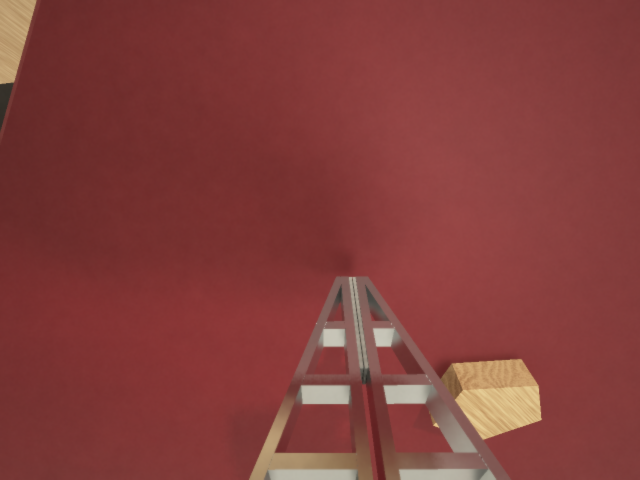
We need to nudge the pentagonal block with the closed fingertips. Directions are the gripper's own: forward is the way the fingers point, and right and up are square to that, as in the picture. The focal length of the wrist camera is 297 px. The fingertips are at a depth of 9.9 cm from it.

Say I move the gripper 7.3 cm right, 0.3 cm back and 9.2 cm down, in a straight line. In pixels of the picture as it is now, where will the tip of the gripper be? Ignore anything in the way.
(487, 422)

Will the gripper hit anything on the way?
Yes.
